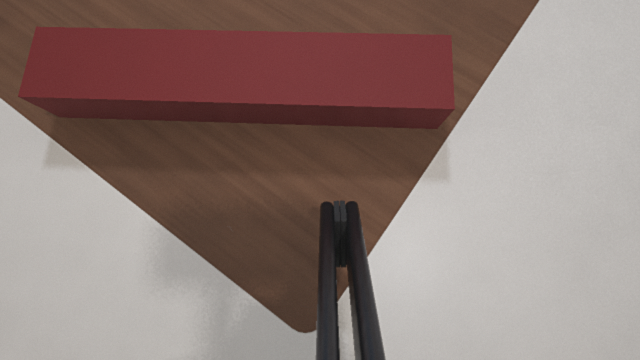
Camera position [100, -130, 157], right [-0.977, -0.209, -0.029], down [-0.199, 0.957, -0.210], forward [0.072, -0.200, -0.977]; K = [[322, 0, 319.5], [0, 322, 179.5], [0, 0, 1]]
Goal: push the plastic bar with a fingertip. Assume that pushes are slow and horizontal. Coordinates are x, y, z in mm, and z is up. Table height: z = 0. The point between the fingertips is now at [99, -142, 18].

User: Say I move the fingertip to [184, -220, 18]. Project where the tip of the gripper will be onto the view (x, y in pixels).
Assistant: [201, 32]

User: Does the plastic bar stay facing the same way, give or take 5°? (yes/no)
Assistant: yes

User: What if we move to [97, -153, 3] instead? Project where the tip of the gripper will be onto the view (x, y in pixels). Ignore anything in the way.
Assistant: [346, 204]

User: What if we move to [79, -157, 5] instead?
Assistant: [386, 201]
